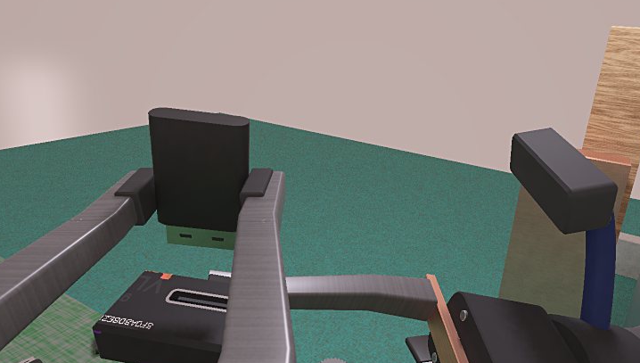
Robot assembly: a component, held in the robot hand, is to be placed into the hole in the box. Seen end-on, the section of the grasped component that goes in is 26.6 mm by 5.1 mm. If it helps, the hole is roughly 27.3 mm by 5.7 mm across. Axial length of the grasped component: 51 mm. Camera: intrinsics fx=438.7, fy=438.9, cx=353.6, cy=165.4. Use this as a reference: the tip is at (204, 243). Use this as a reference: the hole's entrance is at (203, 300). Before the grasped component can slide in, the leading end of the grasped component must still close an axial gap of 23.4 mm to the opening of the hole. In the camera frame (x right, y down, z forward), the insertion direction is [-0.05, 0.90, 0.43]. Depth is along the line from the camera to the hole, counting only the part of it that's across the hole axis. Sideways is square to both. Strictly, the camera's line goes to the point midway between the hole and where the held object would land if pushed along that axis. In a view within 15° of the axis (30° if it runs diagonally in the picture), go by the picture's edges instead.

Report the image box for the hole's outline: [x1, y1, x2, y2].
[169, 291, 238, 310]
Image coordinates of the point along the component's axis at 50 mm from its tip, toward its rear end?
(199, 119)
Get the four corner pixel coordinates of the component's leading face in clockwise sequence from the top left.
(171, 235), (241, 243), (238, 251), (165, 243)
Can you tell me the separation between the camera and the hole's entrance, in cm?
18.8 cm
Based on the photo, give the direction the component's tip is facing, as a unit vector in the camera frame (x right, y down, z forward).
[-0.12, 0.89, 0.44]
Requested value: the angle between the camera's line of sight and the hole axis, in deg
49°
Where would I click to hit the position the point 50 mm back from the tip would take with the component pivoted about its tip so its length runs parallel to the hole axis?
(190, 117)
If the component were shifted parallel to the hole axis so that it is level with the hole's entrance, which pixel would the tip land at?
(209, 291)
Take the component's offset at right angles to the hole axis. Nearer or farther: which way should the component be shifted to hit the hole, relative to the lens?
Nearer
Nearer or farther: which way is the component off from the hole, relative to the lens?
Farther
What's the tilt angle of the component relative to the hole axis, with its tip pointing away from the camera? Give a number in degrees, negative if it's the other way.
2
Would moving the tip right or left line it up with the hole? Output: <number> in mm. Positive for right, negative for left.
-2.6
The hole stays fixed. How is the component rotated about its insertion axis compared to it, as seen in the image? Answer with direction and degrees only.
counterclockwise 9 degrees
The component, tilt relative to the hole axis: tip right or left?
Left
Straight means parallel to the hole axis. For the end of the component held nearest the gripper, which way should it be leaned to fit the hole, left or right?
left
